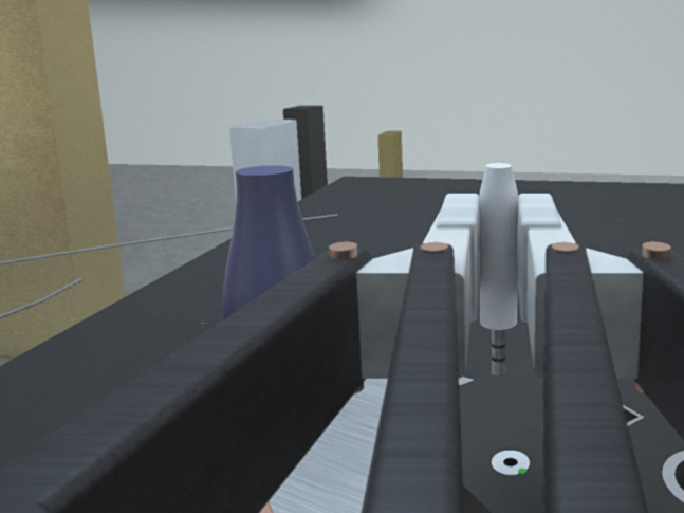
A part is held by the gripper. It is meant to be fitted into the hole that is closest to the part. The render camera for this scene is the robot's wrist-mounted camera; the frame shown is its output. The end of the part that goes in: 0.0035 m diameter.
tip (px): (498,374)
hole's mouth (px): (510,462)
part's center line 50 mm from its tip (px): (498,175)
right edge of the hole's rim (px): (517,462)
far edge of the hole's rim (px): (510,457)
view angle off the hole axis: 54°
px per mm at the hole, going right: 4.0
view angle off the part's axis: 60°
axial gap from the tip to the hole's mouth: 23.7 mm
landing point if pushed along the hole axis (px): (498,459)
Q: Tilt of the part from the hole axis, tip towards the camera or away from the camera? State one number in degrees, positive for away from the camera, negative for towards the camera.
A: 1
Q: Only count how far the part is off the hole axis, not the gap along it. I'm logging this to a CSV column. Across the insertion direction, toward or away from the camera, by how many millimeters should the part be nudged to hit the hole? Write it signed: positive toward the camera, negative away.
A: 0.9
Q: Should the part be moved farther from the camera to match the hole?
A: No
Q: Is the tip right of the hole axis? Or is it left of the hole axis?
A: left
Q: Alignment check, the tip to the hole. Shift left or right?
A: right
